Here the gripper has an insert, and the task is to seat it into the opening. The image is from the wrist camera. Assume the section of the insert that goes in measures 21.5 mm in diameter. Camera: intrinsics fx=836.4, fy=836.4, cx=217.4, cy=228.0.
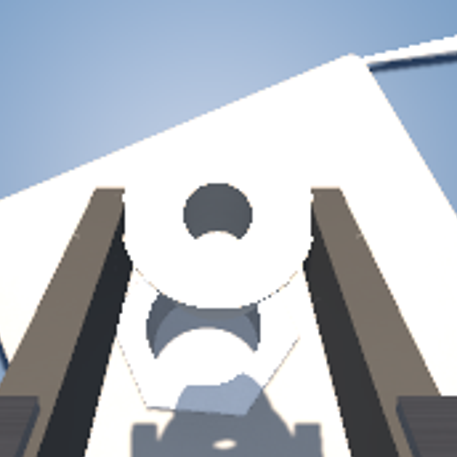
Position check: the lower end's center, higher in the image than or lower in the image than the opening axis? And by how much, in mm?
0.5 mm higher
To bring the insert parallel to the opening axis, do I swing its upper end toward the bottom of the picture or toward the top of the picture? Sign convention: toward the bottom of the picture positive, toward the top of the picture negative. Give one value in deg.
0
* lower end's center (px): (217,260)
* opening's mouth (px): (203,327)
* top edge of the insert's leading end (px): (217,202)
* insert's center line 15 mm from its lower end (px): (217,230)
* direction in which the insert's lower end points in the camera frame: [0.00, 0.34, 0.94]
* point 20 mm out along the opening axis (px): (201,305)
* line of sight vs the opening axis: 13°
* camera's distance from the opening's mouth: 19.3 cm
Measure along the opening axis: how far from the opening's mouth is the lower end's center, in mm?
Unclear when looking along the axis: roughly 36 to 56 mm. A look from the side would settle it.
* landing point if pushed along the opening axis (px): (219,325)
